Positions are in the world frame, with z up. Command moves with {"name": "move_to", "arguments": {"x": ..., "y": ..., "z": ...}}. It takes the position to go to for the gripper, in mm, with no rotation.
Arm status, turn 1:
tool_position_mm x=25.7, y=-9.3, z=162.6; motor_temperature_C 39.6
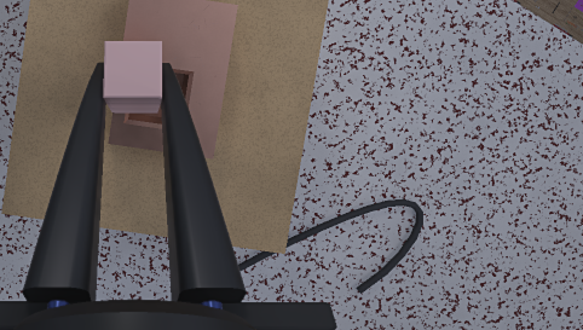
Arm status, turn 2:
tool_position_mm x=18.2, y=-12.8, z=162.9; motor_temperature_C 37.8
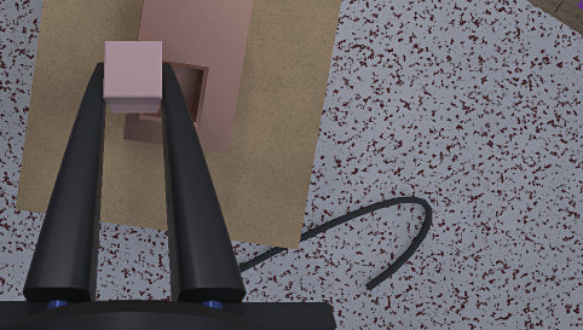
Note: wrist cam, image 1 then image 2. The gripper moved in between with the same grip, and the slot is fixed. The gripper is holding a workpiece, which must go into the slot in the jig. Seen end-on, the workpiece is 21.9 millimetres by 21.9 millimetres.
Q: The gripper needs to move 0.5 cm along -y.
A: {"name": "move_to", "arguments": {"x": 18.2, "y": -17.8, "z": 162.9}}
